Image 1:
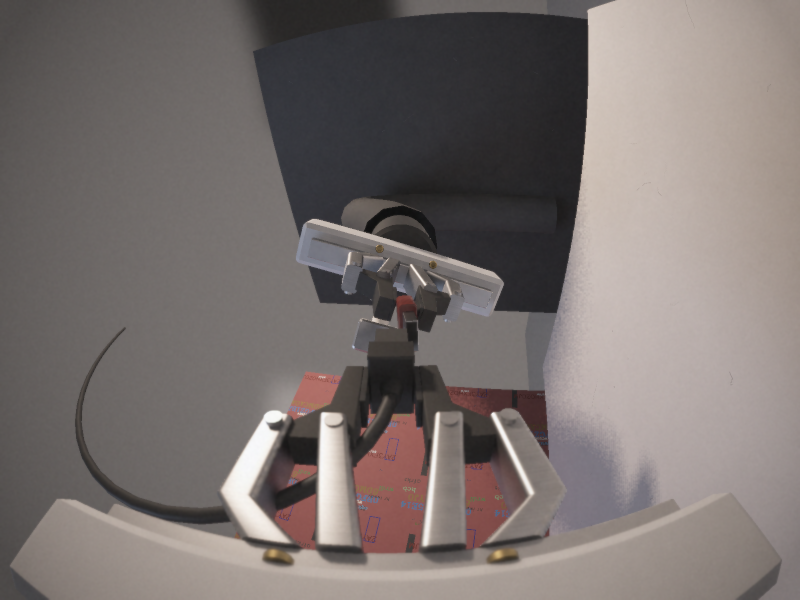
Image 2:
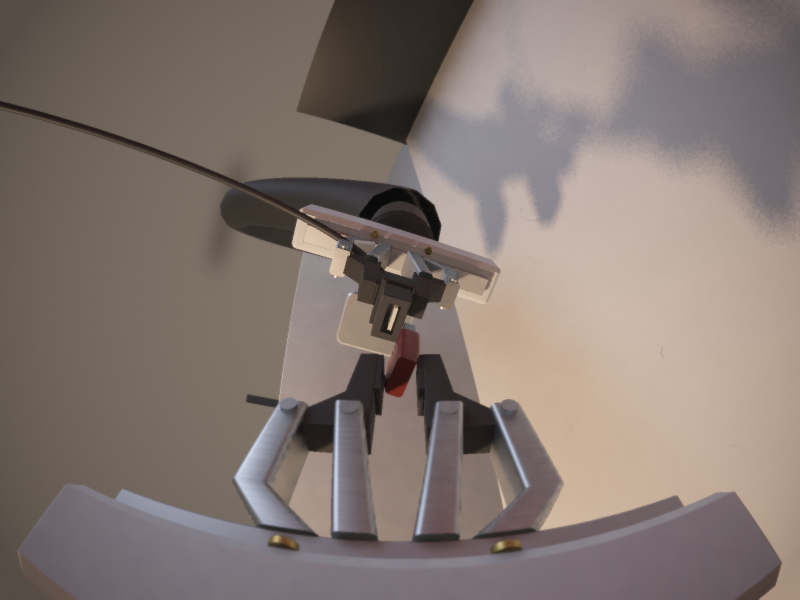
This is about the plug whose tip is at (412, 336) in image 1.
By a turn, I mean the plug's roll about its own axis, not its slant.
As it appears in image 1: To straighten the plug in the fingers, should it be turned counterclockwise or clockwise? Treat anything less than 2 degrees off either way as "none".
clockwise
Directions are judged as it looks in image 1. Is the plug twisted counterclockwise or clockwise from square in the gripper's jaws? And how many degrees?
20 degrees counterclockwise
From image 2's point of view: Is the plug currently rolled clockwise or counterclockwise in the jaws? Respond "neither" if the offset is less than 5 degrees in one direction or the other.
clockwise
